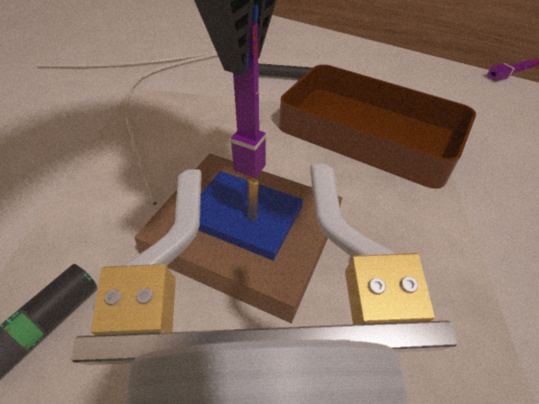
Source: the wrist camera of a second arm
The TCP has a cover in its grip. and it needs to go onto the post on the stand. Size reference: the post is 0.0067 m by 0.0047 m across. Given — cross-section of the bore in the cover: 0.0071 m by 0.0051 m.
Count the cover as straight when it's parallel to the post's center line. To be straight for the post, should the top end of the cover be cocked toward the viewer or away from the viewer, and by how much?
Away from the viewer, 2°
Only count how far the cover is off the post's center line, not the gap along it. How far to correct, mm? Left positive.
-2 mm
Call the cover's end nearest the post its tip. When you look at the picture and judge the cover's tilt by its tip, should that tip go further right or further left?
The tip should go further left.
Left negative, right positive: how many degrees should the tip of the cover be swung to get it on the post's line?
-3°
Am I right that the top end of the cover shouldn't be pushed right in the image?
No
